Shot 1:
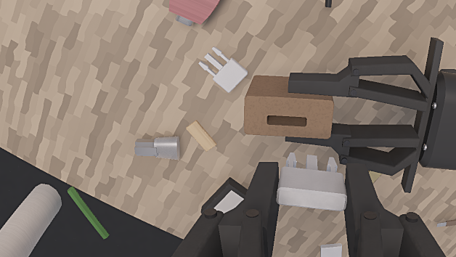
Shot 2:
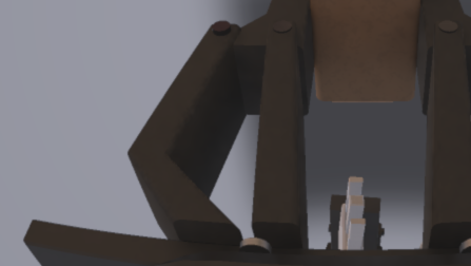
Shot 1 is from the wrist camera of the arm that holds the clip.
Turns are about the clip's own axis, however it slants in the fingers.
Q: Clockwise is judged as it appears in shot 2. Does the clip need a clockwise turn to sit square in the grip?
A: Yes
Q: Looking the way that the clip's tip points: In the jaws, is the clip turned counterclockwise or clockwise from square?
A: Clockwise
